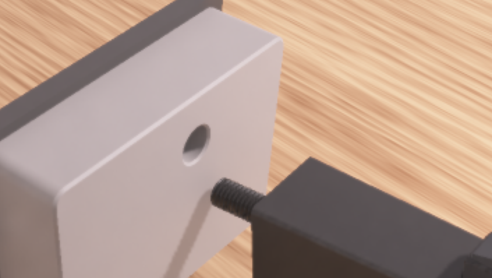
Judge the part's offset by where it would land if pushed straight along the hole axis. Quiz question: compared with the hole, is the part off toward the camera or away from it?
Away from it

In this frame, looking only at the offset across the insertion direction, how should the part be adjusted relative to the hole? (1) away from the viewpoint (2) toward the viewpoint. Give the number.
2

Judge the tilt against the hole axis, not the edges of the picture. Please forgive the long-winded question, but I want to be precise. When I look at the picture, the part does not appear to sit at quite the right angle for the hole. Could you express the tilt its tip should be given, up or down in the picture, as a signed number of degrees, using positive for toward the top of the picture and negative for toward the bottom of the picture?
+3°

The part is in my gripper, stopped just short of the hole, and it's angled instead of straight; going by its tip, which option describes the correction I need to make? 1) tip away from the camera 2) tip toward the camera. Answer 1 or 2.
2

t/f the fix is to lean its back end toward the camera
false

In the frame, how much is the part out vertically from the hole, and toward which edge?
7.4 mm, toward the bottom edge
